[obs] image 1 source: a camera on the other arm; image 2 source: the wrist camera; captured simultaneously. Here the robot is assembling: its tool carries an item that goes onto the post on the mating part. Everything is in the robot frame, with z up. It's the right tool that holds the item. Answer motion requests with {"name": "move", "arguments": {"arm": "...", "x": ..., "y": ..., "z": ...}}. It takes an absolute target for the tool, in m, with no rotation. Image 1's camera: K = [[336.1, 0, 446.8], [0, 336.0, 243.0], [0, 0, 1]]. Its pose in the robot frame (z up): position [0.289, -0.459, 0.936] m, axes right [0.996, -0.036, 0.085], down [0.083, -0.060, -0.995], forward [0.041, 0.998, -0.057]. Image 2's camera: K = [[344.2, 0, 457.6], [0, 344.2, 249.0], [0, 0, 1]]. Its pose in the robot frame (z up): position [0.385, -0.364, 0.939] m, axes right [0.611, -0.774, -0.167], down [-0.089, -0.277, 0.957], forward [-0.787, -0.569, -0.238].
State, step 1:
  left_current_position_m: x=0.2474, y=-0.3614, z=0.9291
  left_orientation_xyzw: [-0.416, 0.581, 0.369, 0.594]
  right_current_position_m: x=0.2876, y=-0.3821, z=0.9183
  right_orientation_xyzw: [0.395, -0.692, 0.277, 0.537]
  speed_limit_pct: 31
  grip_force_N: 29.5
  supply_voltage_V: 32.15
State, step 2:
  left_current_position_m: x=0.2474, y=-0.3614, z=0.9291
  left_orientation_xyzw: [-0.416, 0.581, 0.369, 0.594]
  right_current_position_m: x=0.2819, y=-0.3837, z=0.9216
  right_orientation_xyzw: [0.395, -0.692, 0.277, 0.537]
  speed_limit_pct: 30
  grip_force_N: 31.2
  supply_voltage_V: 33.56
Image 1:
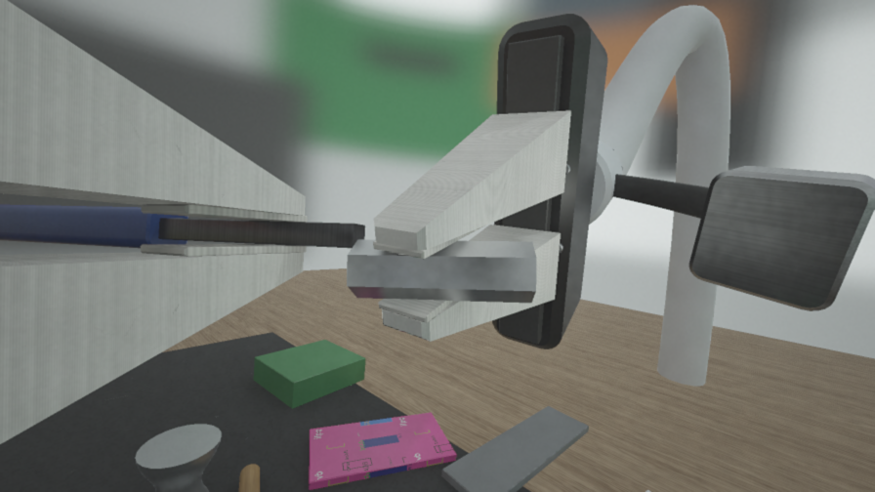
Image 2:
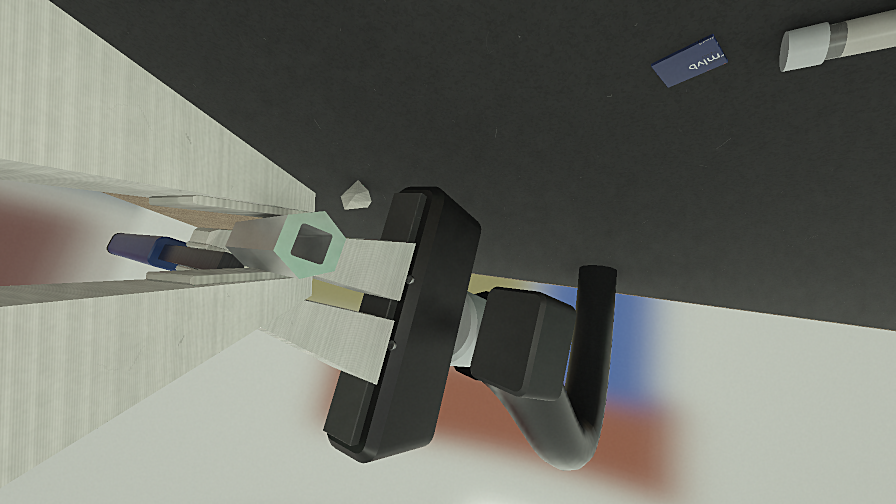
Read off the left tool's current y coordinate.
-0.3614
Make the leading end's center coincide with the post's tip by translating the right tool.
{"name": "move", "arguments": {"arm": "right", "x": 0.2813, "y": -0.3803, "z": 0.9295}}
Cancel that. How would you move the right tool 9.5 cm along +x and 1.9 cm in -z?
{"name": "move", "arguments": {"arm": "right", "x": 0.3769, "y": -0.3837, "z": 0.9026}}
